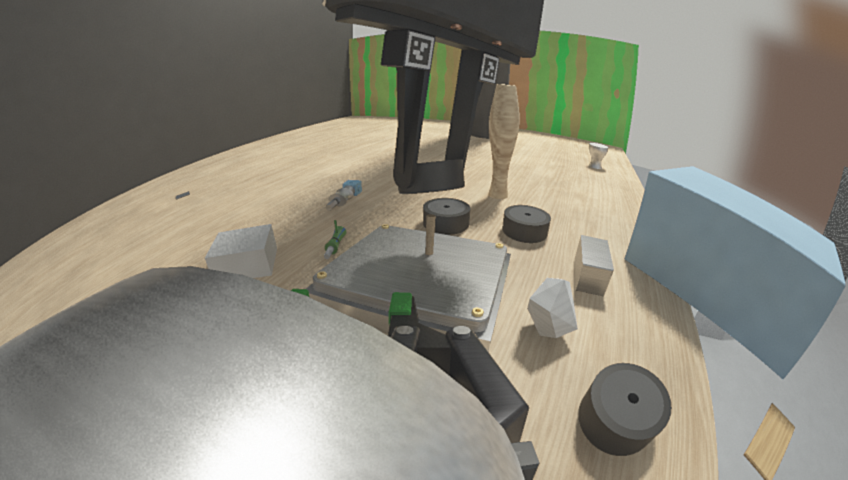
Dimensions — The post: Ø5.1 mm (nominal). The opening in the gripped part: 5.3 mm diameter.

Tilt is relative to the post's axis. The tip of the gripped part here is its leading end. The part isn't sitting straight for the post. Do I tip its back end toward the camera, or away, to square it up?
Toward
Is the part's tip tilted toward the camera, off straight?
Yes.
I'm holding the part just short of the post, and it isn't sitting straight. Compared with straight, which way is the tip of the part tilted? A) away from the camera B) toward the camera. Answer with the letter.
B
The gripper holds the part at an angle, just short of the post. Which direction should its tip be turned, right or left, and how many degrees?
Left, 9 degrees
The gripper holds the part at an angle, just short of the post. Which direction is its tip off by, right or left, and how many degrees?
Right, 9 degrees
